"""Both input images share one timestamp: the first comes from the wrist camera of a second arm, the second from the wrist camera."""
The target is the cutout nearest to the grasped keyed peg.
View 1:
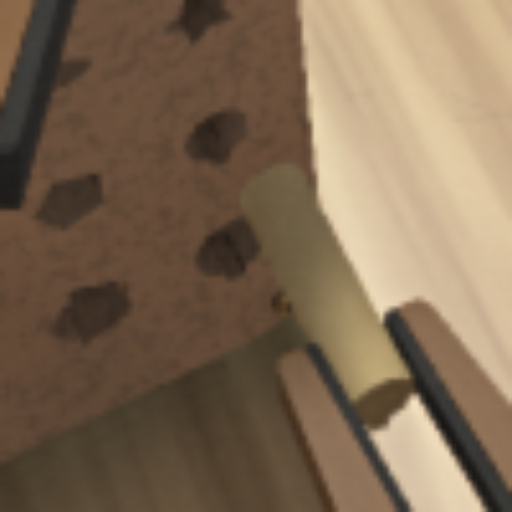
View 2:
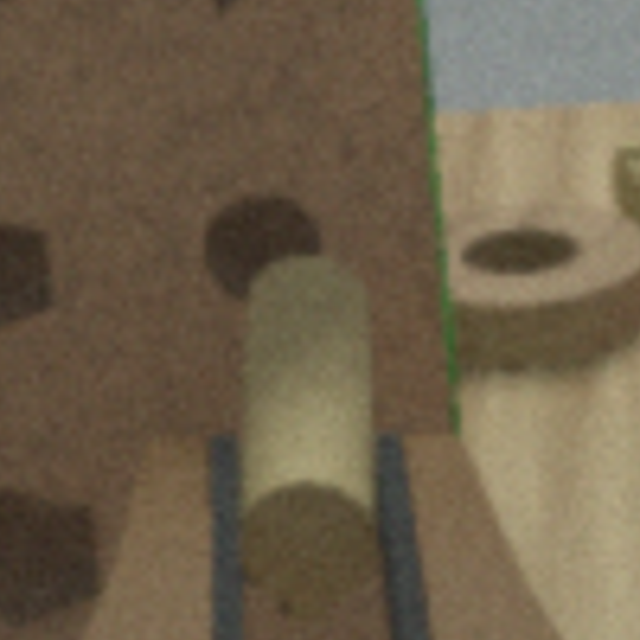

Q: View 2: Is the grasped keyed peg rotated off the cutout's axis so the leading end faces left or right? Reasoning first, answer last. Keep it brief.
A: Leading end at [307, 310]
20 mm back along its center line: [307, 462]
If it were straight, that would be at [318, 445]
The difference has a component of 12.5 px left
At about 17.02 px/mm, that's 12.5 / 17.02 = 0.7 mm
Its tail end leans asin(0.7 / 20) = 2° that way, so its leading end points right
So: right
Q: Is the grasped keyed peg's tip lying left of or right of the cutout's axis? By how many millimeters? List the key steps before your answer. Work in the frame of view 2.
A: Leading end at [307, 310], cutout at [263, 249]
Gap along the axis ≈ 9.2 mm
Pushed straight in, it lands at [302, 256]
Its miss has a component of 39.0 px right
Scale that way ≈ 14.79 px/mm
Offset = 39.0 / 14.79 = 2.6 mm
So: 2.6 mm right
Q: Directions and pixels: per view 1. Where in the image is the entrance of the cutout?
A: [217, 135]
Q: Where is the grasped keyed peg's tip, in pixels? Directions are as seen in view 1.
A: [272, 188]
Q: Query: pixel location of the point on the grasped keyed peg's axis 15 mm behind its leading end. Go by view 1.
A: [326, 294]
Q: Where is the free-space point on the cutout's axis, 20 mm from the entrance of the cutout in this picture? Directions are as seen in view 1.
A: [292, 265]
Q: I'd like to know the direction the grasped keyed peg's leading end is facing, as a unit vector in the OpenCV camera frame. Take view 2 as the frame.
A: [0.02, -0.29, 0.96]
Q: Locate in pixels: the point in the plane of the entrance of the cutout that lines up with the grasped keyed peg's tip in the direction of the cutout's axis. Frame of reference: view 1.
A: [238, 130]
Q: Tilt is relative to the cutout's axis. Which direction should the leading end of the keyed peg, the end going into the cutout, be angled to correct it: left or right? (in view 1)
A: left
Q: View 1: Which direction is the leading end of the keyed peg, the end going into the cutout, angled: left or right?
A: right
